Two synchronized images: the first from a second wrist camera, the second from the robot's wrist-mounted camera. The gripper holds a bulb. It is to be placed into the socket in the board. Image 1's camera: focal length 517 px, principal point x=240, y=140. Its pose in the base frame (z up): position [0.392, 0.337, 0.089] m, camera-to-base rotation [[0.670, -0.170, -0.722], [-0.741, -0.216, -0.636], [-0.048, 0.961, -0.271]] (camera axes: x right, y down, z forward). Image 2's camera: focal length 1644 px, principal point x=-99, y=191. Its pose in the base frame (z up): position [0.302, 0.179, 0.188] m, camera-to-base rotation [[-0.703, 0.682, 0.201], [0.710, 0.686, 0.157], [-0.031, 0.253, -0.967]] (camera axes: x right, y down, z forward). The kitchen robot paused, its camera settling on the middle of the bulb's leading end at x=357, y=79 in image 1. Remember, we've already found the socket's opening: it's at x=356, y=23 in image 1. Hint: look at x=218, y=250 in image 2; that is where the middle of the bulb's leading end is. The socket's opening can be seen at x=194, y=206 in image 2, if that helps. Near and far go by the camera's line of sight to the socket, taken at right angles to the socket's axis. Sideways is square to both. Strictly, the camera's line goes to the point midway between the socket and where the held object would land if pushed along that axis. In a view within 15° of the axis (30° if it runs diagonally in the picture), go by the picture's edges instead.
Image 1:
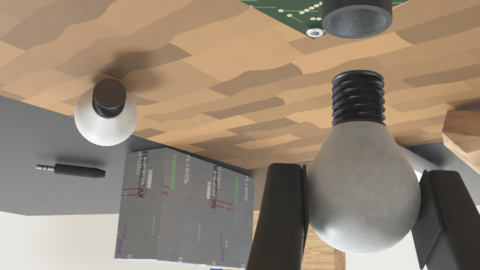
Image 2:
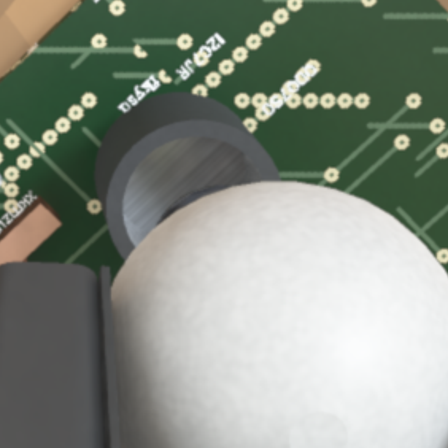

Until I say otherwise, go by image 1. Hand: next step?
It's lined up and straight, so push it straight in.
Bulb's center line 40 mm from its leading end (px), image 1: x=360, y=230
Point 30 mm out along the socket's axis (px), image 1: x=358, y=127
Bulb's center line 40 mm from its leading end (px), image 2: x=302, y=408
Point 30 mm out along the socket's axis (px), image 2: x=242, y=294
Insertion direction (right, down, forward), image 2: [0.03, -0.25, 0.97]
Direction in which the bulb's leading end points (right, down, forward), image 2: [0.03, -0.25, 0.97]
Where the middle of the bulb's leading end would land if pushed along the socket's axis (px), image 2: x=194, y=205
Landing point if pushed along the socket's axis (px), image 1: x=357, y=23
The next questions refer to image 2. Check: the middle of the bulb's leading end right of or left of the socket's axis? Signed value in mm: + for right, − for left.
0.0
